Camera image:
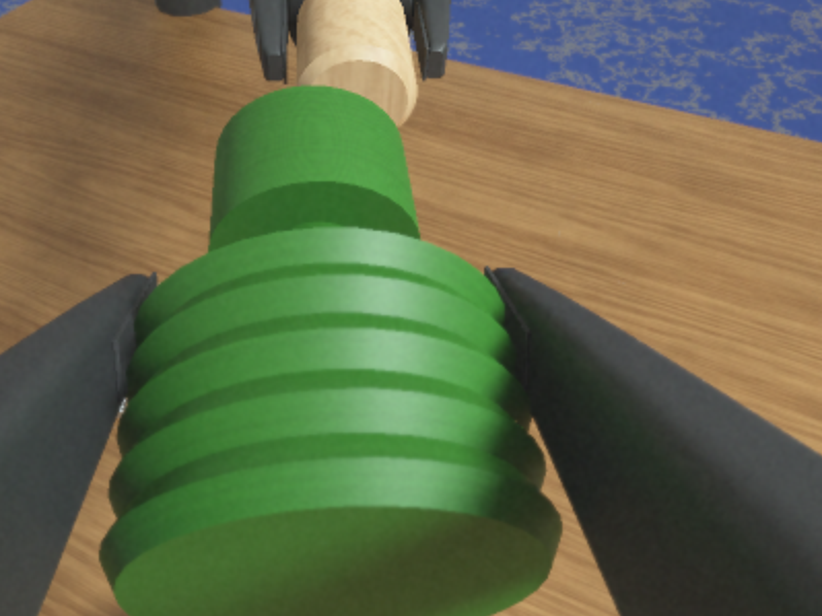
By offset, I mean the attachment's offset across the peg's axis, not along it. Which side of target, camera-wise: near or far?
Near.
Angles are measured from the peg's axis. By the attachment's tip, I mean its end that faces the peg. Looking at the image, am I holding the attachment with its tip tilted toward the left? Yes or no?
Yes
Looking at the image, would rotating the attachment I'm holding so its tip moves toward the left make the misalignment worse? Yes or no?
Yes
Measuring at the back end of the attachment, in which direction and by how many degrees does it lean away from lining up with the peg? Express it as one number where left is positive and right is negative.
-2°
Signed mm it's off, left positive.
9.0 mm
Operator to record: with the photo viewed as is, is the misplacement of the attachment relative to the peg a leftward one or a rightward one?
Leftward
